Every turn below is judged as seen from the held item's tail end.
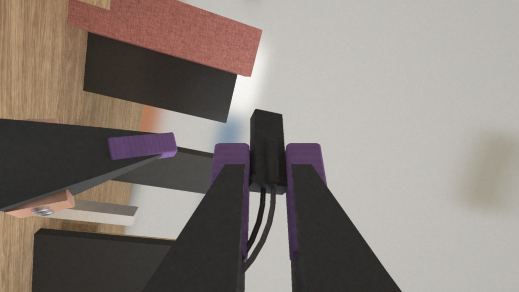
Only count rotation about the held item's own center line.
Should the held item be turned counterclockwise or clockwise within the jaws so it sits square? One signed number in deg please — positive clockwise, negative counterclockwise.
-19.1
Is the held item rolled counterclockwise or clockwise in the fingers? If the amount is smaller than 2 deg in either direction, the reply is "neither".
clockwise
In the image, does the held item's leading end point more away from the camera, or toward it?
away
